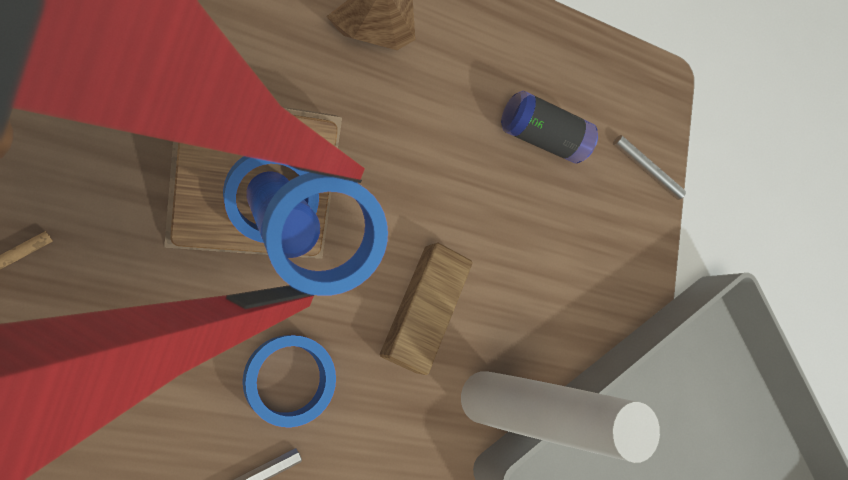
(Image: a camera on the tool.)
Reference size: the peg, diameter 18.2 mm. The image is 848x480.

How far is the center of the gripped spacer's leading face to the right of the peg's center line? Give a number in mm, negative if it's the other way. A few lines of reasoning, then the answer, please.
Leading end at (321, 228), peg at (292, 231)
Gap along the axis ≈ 5.0 mm
Pushed straight on, it lands at (318, 224)
Its miss has a component of 27.0 px to the right
Scale that way ≈ 3.25 px/mm
Offset = 27.0 / 3.25 = 8.3 mm
So: 8.3
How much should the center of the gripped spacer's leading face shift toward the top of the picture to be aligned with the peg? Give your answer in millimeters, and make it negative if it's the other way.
-1.5
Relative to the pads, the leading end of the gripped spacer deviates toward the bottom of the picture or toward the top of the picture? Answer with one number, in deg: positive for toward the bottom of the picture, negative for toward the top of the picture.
0
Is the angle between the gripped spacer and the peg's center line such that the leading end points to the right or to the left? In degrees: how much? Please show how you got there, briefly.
Leading end at (321, 228)
10 mm back along its center line: (328, 236)
If it were straight, that would be at (328, 236)
The difference has a component of 0.1 px to the right
At about 3.44 px/mm, that's 0.1 / 3.44 = 0.0 mm
Its rear end leans asin(0.0 / 10) = 0° that way
So: 0 degrees
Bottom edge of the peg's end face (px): (293, 253)
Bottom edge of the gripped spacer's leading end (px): (324, 282)
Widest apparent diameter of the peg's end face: 47 px
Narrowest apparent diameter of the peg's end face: 44 px
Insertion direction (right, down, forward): [-0.34, -0.26, 0.90]
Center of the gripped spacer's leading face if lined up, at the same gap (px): (294, 235)
